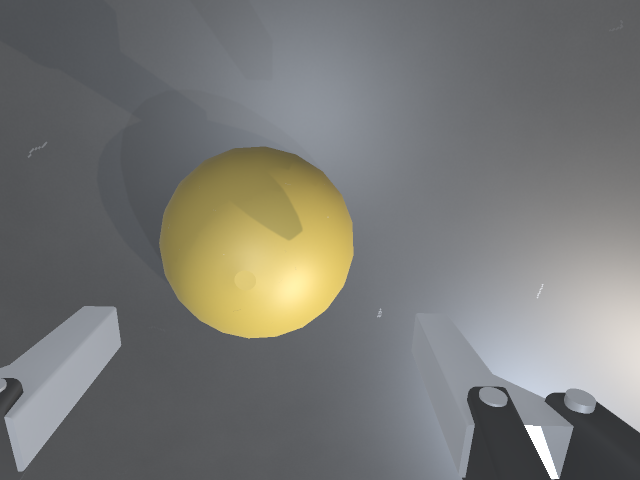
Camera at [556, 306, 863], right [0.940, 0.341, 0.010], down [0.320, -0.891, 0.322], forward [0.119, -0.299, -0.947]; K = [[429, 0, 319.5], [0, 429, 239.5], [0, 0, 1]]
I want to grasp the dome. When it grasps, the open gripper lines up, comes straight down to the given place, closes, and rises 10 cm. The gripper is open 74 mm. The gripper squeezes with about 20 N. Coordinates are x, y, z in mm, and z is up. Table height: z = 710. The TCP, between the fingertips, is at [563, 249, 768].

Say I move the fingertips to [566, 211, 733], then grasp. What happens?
The fingers miss it, and close on air.

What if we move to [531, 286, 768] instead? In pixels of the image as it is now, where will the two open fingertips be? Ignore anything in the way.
[1, 138] and [345, 148]
